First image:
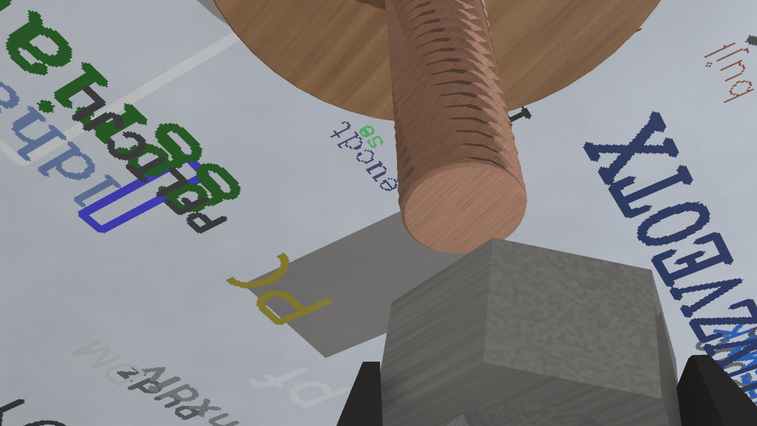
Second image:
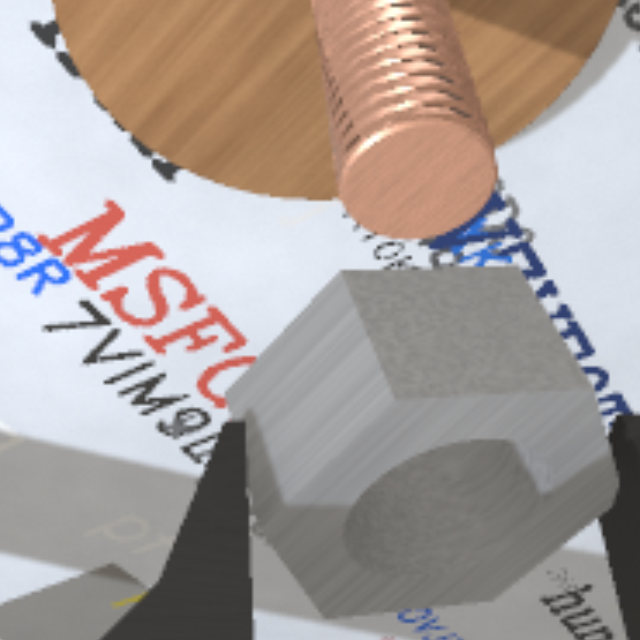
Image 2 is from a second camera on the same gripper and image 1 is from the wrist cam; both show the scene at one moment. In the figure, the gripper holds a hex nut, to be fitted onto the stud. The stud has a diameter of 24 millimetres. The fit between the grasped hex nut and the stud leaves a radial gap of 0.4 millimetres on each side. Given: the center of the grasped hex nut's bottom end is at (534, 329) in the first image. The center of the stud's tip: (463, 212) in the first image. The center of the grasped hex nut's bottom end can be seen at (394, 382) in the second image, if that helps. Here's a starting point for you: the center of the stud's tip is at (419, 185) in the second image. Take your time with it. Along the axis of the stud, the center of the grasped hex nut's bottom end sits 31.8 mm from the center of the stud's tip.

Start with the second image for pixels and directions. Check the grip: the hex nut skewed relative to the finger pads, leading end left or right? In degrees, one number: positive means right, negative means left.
-10
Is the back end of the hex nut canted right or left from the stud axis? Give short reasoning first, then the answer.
Leading end at (394, 382)
20 mm back along its center line: (448, 509)
If it were straight, that would be at (417, 520)
The difference has a component of 32.8 px right
At about 8.9 px/mm, that's 32.8 / 8.9 = 3.7 mm
Its back end leans asin(3.7 / 20) = 11° that way, so its leading end points left
=> right
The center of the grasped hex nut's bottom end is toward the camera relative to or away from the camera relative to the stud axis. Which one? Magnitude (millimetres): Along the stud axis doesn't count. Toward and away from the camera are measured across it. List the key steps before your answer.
The second image: leading end at (394, 382), stud at (419, 185)
The first image: leading end at (534, 329), stud at (463, 212)
Let g be the gap along the axis, d the offset away from the second image's camera, and s the offset to the right in the second image
s ≈ -8.4 mm
In the second image it looks 23.7 mm out along the axis: 0.67 g + 0.74 d + 0.03 s = 23.7
In the first image it looks 19.2 mm out along the axis: 0.7 g - 0.71 d + 0.05 s = 19.2
Solving: g = 31.7 mm, d = 3.6 mm
=> 3.6 mm away
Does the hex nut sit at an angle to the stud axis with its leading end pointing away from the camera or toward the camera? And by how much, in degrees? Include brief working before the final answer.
If it were straight, the hex nut would be seen about 52° from end-on
It's seen about 51° from end-on
Its back end leans 52 - 51 = 1° toward the camera, so its leading end points away from the camera
=> 1° away
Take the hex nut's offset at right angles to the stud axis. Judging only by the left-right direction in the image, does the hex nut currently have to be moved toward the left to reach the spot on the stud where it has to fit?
No
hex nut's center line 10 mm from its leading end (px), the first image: (532, 385)
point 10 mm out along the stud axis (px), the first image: (469, 251)
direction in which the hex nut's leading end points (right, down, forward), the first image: [0.14, -0.73, 0.66]
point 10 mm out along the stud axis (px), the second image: (429, 232)
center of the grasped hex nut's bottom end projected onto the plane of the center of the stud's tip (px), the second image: (366, 214)
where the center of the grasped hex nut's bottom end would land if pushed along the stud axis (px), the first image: (506, 189)
